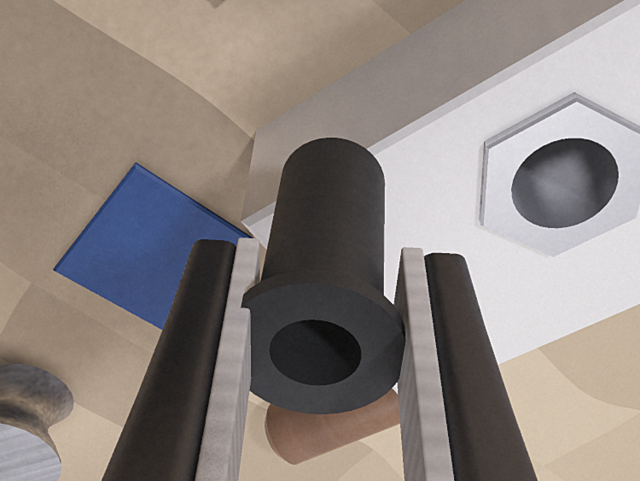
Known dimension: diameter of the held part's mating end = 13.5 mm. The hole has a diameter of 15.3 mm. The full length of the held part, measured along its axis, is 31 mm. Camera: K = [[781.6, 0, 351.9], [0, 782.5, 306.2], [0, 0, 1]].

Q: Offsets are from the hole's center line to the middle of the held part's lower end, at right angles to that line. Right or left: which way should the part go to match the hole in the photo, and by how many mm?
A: Right, 30.6 mm
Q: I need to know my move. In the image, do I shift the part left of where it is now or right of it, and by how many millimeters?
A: Right of it, 30.6 mm
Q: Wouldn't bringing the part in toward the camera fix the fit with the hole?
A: No
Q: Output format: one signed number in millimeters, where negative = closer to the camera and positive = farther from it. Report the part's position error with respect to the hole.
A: -14.4
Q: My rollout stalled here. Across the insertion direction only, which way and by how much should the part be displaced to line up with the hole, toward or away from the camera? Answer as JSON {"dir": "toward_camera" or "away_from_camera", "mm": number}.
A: {"dir": "away_from_camera", "mm": 14.4}
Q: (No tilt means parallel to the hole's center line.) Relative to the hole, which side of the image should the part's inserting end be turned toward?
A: Left
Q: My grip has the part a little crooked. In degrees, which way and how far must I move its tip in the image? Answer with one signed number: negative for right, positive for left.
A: 2°
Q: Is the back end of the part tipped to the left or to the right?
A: left
